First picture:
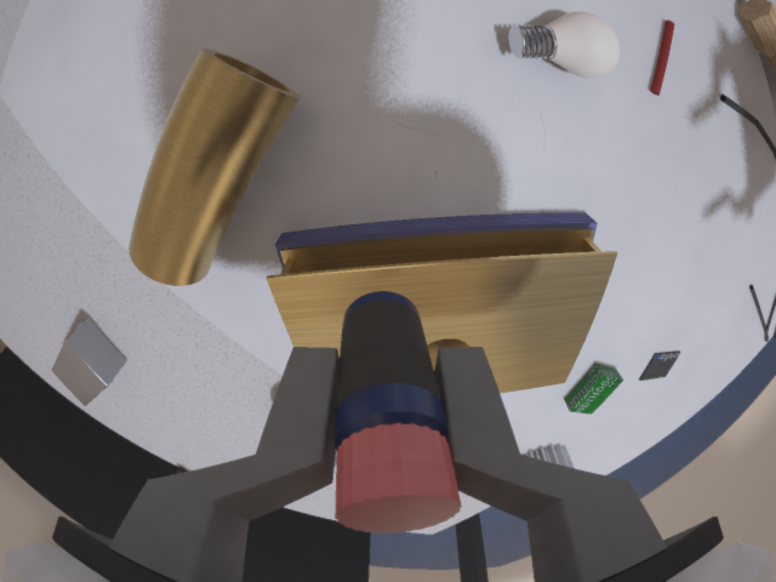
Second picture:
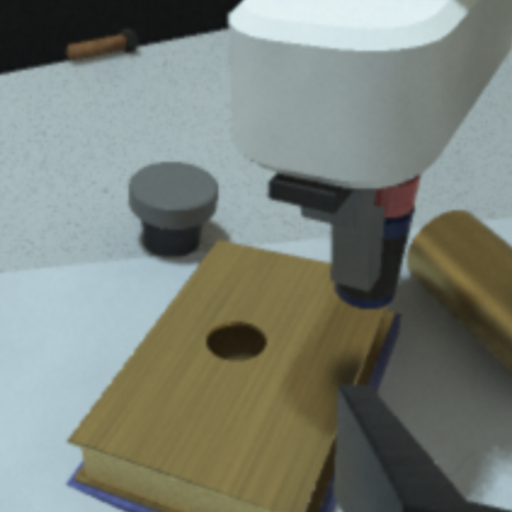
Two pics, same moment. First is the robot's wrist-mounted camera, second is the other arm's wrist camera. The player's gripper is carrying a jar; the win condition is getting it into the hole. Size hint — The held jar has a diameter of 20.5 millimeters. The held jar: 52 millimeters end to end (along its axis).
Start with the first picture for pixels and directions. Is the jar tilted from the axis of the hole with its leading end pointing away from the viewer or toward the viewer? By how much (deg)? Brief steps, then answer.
If it were straight, the jar would be seen about 43° from end-on
It's seen about 36° from end-on
Its rear end leans 43 - 36 = 7° toward the viewer, so its leading end points away from the viewer
=> 7° away
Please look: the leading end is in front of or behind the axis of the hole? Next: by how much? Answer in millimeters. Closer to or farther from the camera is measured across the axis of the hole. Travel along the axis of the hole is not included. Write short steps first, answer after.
The first picture: leading end at (381,319), hole at (445,357)
The second picture: leading end at (362,292), hole at (236,340)
Let g be the gap along the axis, d the offset away from the first picture's camera, and s the offset to the right in the first picture
s ≈ -19.1 mm
In the first picture it looks -12.6 mm out along the axis: 0.77 g + 0.63 d + 0.06 s = -12.6
In the second picture it looks 43.5 mm across the axis (right is positive): -0.94 d - 0.35 s = 43.5
Solving: g = 17.2 mm, d = -39.2 mm
=> 39.2 mm in front
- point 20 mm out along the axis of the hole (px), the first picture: (451,400)
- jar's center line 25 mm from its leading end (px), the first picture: (387,390)
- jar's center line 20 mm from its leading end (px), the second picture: (372,248)
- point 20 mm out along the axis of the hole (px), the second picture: (234,295)
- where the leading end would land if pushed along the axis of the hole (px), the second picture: (360,331)
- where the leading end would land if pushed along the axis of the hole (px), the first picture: (382,281)
